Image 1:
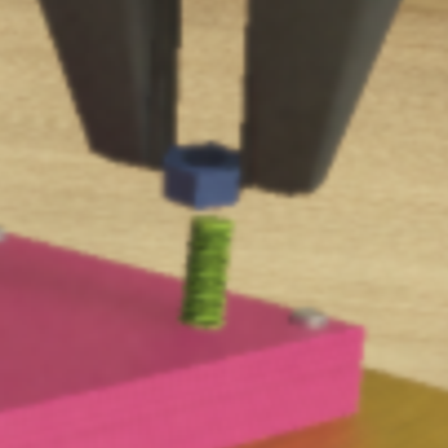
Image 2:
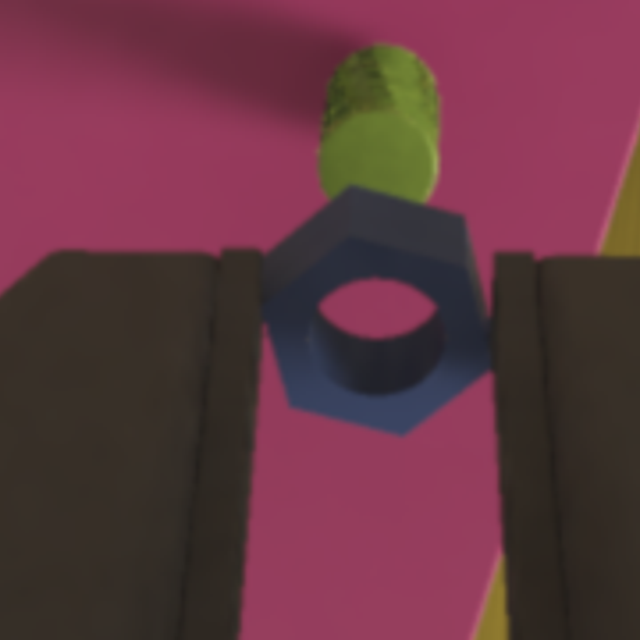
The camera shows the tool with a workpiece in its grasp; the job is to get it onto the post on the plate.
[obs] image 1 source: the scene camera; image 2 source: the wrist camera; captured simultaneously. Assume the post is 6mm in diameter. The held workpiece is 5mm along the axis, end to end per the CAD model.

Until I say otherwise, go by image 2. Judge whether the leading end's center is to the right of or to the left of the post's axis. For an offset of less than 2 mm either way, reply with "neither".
neither
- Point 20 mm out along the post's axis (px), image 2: (367, 299)
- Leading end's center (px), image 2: (377, 281)
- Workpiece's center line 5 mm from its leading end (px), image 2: (376, 337)
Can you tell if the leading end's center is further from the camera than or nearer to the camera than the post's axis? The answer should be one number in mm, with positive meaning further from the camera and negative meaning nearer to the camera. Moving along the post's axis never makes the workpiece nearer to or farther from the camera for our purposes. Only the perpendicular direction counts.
4.4
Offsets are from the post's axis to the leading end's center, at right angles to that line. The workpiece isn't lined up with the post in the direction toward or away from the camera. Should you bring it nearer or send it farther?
Nearer
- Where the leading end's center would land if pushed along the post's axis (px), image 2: (379, 254)
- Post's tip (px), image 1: (212, 220)
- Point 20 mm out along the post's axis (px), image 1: (229, 67)
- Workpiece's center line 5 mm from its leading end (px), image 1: (204, 158)
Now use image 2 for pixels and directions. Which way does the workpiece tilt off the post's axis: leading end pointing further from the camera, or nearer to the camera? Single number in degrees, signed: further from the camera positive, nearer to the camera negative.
-13
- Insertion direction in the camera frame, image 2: [0.03, -0.26, 0.97]
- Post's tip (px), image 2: (377, 167)
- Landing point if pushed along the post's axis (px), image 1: (199, 225)
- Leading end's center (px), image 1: (203, 194)
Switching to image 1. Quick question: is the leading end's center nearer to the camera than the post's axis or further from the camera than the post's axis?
Nearer
